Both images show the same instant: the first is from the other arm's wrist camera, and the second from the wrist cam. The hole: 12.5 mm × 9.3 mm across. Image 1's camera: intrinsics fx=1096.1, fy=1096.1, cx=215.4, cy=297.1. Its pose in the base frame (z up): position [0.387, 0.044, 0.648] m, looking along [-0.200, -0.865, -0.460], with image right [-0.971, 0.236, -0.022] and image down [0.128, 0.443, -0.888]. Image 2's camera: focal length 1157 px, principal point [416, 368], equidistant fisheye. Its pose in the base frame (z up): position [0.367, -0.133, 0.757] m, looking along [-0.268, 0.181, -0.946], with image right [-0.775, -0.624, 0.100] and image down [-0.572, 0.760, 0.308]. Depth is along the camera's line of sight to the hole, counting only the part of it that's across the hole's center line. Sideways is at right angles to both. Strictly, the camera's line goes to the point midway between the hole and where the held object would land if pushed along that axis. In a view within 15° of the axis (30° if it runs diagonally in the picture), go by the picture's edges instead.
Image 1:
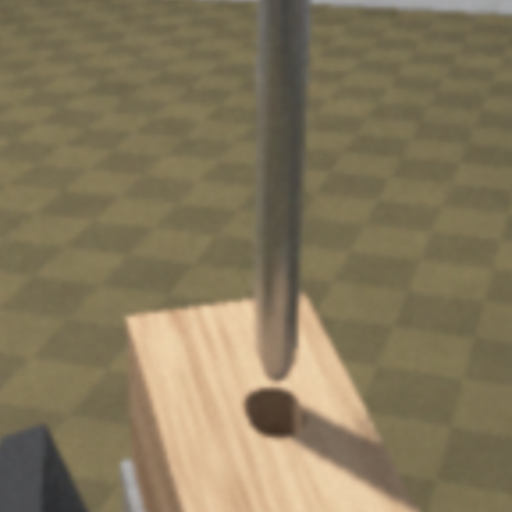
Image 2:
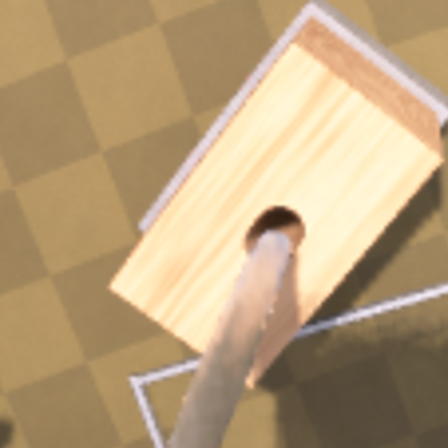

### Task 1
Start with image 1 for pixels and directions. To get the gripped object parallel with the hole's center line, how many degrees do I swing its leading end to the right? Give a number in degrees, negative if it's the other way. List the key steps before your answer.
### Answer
Leading end at [274, 371]
50 mm back along its center line: [282, 73]
If it were straight, that would be at [292, 75]
The difference has a component of 10.3 px to the left
At about 7.67 px/mm, that's 10.3 / 7.67 = 1.3 mm
Its rear end leans asin(1.3 / 50) = 1° that way, so its leading end points to the right
Answer: -1

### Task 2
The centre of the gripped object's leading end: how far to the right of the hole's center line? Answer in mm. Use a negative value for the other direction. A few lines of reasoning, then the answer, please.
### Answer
Leading end at [274, 371], hole at [274, 411]
Gap along the axis ≈ 7.9 mm
Pushed straight in, it lands at [272, 408]
Its miss has a component of 2.4 px to the left
Scale that way ≈ 6.22 px/mm
Offset = 2.4 / 6.22 = 0.4 mm
Answer: -0.4
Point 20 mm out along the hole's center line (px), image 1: [280, 312]
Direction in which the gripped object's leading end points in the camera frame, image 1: [0.01, 0.82, 0.58]
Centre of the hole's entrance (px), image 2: [274, 237]
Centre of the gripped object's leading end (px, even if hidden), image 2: [271, 247]
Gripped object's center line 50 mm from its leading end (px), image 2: [227, 358]
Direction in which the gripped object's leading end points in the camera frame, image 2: [0.00, -0.39, 0.92]
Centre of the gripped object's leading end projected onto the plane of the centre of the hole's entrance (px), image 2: [276, 233]
